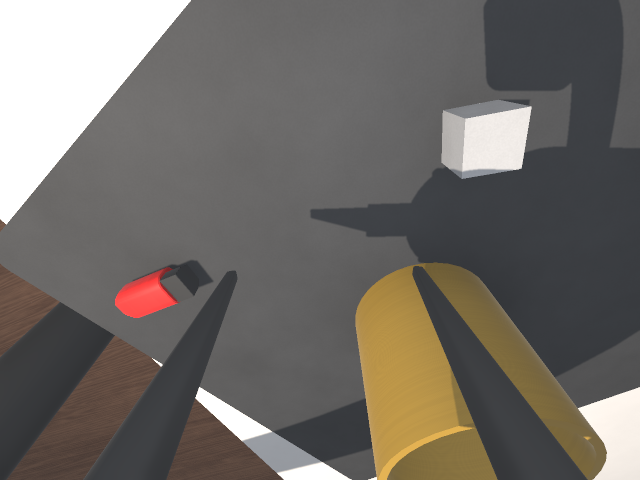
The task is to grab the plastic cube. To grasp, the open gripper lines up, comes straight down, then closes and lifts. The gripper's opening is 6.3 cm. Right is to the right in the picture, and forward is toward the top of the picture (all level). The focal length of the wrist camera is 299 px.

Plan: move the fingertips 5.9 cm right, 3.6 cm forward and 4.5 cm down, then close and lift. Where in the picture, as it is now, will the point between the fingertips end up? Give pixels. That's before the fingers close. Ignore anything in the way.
(461, 141)

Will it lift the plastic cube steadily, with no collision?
Yes.

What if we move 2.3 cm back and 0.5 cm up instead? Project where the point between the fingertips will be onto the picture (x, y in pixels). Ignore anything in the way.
(324, 327)

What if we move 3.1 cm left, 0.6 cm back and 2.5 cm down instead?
(254, 249)
